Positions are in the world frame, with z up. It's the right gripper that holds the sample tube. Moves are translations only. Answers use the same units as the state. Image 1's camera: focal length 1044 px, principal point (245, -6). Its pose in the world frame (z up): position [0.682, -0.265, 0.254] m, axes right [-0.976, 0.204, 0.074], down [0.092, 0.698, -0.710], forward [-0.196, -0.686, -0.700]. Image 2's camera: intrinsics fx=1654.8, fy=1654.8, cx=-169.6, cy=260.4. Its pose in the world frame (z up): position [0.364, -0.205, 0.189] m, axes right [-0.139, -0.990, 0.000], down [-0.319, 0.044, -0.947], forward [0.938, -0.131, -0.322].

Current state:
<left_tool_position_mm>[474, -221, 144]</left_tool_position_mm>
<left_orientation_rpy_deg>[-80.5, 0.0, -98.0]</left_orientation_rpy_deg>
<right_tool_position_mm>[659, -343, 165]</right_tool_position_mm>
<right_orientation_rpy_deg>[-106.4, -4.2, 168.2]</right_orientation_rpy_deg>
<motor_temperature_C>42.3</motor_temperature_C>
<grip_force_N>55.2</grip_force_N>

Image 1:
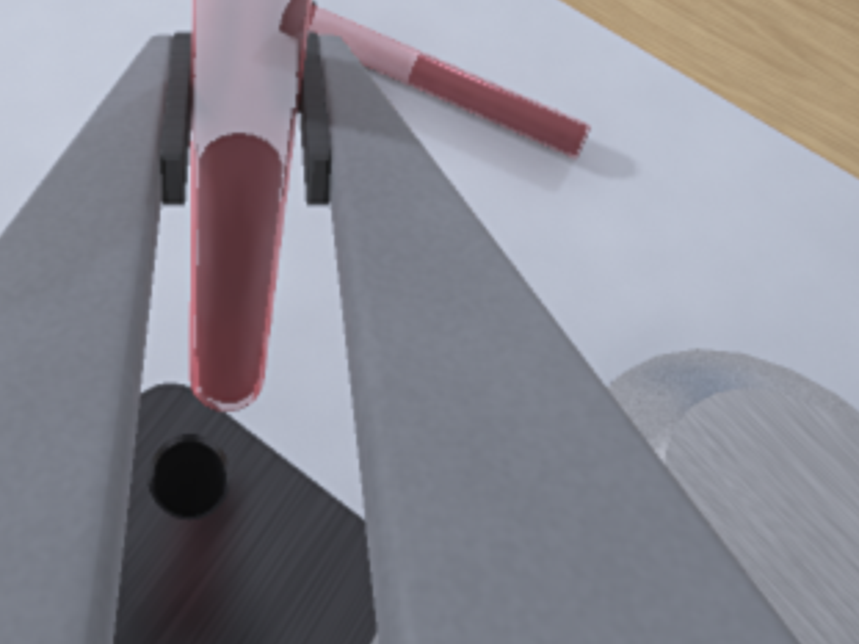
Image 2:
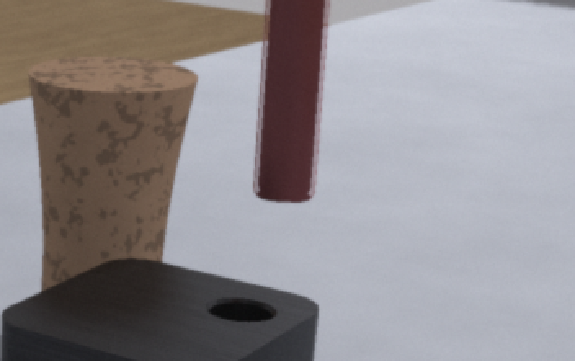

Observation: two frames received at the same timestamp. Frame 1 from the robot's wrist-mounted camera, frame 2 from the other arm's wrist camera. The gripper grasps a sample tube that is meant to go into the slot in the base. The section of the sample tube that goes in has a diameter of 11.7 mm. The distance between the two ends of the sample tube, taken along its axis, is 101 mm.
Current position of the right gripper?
[659, -343, 165]

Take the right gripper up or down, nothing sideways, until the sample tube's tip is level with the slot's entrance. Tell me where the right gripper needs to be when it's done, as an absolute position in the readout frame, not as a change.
[659, -343, 139]

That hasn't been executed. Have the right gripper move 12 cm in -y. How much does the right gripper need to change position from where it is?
[0, -120, 0]
